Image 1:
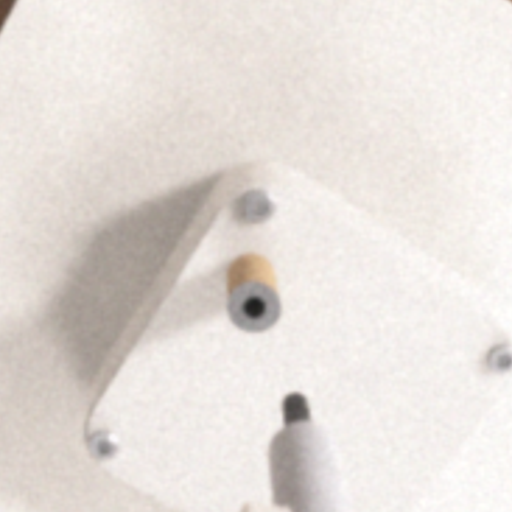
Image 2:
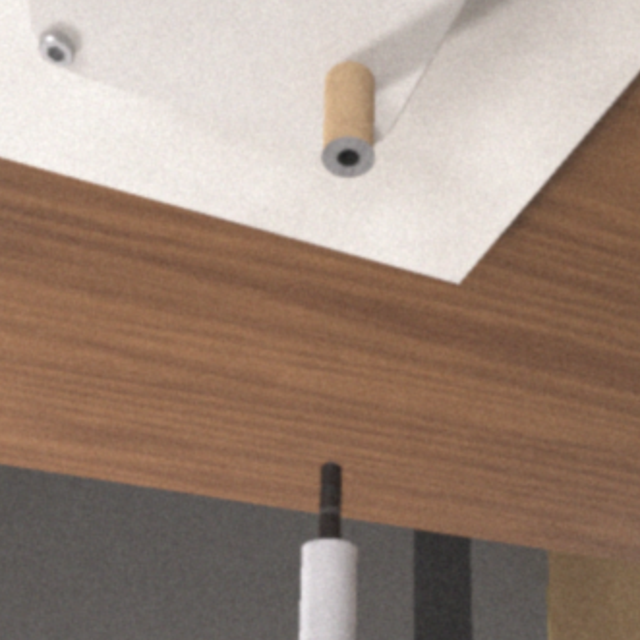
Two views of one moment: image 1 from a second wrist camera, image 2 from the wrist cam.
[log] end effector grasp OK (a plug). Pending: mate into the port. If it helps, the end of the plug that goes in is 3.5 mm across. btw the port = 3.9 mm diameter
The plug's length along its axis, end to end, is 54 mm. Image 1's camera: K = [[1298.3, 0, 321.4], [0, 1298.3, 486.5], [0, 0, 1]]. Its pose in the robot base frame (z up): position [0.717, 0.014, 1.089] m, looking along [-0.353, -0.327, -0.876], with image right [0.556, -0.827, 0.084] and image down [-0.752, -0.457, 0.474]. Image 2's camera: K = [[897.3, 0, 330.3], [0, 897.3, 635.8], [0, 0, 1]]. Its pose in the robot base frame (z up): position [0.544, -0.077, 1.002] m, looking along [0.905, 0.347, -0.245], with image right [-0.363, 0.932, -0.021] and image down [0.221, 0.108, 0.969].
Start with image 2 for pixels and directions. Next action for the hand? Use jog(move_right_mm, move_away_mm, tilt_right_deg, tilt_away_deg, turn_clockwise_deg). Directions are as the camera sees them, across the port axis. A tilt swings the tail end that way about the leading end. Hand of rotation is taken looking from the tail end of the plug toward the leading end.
jog(1.7, -7.0, 0, 0, 0)

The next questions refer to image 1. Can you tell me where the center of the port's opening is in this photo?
(254, 307)

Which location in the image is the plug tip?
(294, 402)

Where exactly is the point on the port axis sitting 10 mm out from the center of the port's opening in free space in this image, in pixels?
(256, 330)

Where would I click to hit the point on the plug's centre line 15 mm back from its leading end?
(303, 457)

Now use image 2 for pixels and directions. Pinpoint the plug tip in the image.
(331, 464)

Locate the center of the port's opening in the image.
(348, 157)

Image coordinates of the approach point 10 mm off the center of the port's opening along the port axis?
(347, 209)

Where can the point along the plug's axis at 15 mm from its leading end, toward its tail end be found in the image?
(329, 554)

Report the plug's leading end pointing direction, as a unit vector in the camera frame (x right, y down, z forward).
[0.02, -0.97, 0.24]

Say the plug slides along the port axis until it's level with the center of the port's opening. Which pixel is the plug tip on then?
(337, 188)

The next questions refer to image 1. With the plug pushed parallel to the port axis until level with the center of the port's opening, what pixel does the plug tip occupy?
(273, 268)
